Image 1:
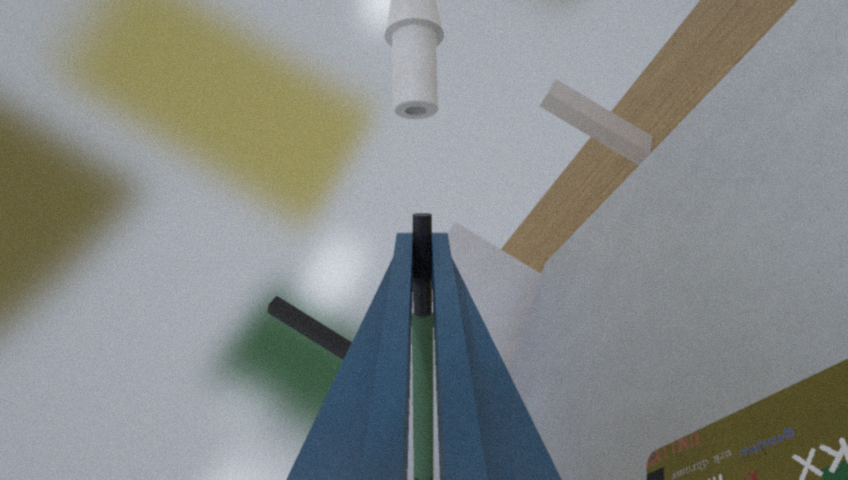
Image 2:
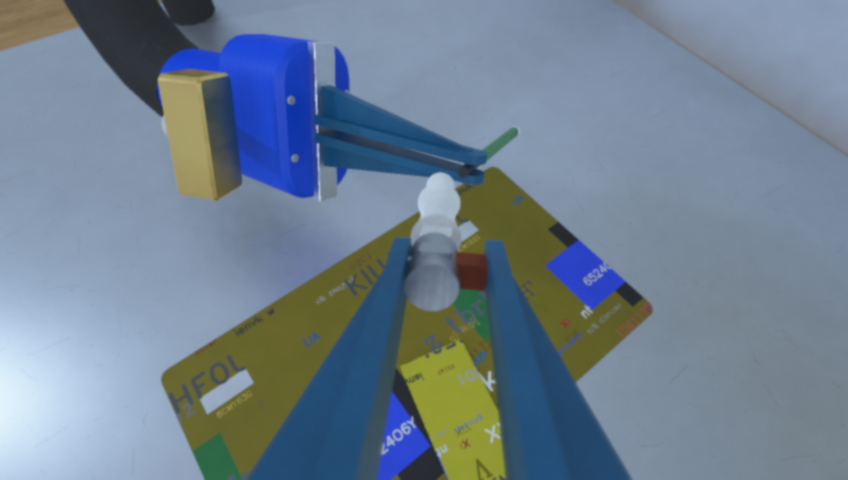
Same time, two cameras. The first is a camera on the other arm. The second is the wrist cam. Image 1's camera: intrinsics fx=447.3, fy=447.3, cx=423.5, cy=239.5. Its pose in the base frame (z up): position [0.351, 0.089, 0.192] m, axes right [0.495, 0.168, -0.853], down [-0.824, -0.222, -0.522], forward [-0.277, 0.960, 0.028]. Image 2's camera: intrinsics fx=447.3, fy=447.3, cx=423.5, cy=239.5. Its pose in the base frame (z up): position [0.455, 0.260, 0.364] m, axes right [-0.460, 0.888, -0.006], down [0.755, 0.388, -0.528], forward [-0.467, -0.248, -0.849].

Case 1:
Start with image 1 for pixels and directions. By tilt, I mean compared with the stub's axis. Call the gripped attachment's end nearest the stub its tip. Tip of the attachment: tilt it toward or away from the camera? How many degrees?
Away, 20°
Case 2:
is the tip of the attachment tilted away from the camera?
no
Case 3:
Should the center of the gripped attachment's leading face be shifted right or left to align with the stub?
Right
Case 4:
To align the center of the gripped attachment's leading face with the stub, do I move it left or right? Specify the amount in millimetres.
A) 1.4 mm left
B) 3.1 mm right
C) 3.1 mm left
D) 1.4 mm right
D
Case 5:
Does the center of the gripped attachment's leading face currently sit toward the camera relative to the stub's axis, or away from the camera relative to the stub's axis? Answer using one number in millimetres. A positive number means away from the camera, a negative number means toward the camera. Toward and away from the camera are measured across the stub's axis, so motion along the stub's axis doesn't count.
-0.5
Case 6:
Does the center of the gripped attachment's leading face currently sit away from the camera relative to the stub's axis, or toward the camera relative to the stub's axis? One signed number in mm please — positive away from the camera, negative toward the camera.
-0.5
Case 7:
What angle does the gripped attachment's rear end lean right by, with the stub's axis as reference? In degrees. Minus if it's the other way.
-1
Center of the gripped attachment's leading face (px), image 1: (416, 111)
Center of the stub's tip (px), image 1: (422, 214)
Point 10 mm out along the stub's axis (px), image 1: (421, 178)
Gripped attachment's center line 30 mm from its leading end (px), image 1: (413, 6)
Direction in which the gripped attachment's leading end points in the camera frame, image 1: [0.02, 0.99, -0.12]
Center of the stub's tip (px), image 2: (462, 172)
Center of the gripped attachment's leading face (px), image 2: (440, 185)
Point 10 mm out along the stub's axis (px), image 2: (455, 178)
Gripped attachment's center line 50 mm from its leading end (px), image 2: (436, 234)
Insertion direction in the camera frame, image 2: [0.40, -0.38, 0.83]
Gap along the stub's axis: 27.9 mm
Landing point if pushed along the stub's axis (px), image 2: (462, 169)
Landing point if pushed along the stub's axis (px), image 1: (416, 214)
